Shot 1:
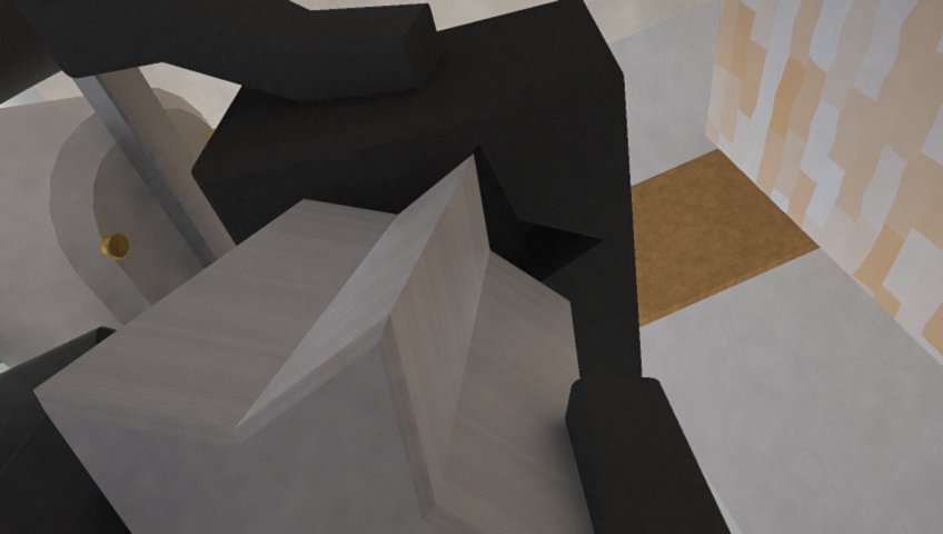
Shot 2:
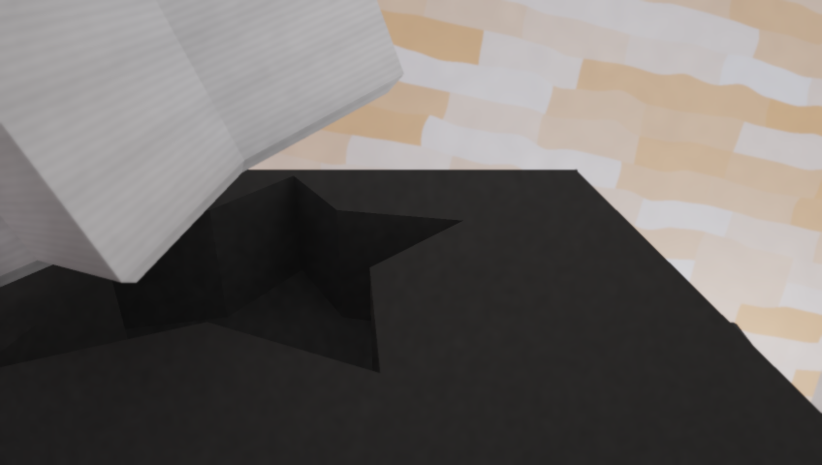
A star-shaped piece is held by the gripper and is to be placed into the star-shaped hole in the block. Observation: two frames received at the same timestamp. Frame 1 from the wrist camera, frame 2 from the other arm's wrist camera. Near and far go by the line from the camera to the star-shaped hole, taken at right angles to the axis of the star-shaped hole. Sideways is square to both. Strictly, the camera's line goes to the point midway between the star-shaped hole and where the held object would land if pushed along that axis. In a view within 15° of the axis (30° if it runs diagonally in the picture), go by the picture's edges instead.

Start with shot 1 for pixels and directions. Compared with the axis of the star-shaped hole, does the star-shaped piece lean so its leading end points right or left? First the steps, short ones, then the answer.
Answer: Leading end at (423, 287)
30 mm back along its center line: (372, 404)
If it were straight, that would be at (416, 474)
The difference has a component of 40.2 px left
At about 9.56 px/mm, that's 40.2 / 9.56 = 4.2 mm
Its tail end leans asin(4.2 / 30) = 8° that way, so its leading end points right
So: Right
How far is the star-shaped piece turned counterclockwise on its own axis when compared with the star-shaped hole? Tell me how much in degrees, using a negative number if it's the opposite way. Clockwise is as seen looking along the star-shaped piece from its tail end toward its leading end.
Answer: -15
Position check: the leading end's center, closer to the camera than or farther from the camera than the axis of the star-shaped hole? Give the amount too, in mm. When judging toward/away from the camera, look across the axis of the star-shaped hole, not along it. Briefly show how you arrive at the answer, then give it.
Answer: Shot 1: leading end at (423, 287), star-shaped hole at (465, 266)
Shot 2: leading end at (160, 185), star-shaped hole at (250, 248)
Let g be the gap along the axis, d the offset away from shot 1's camera, and s the offset to the right in shot 1
s ≈ -6.4 mm
In shot 1 it looks 2.8 mm out along the axis: 0.66 g + 0.75 d + 0.04 s = 2.8
In shot 2 it looks 6.0 mm out along the axis: 0.9 g - 0.23 d + 0.36 s = 6.0
Solving: g = 8.4 mm, d = -3.3 mm
So: Closer, 3.3 mm
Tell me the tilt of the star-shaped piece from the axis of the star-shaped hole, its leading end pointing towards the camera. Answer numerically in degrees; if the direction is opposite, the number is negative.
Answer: -20
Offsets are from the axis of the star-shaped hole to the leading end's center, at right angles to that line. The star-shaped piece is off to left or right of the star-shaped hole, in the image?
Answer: Left
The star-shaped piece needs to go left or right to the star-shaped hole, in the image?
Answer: Right
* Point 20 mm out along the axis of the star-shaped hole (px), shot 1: (469, 363)
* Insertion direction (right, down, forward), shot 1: [-0.02, -0.66, 0.75]
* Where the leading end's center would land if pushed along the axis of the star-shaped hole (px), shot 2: (179, 276)
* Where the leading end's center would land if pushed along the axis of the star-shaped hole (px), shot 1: (425, 251)
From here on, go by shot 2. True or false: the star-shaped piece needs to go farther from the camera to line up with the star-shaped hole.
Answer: True
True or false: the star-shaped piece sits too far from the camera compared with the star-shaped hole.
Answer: False
